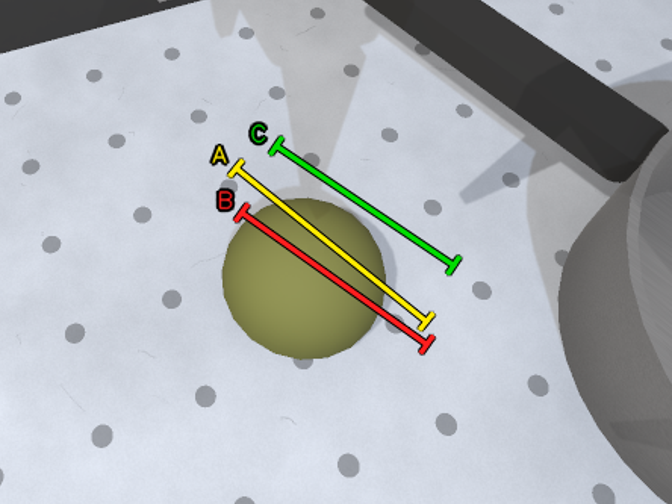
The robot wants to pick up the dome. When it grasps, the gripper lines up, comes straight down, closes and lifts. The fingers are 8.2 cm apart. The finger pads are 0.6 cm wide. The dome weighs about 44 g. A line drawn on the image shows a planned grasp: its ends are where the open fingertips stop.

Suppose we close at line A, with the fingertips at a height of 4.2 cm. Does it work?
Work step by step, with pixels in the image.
Open fingertips: (236, 168) and (426, 321)
Way in: clear.
Between the pads: nothing. They close 0.9 cm short of it.
Answer: No.
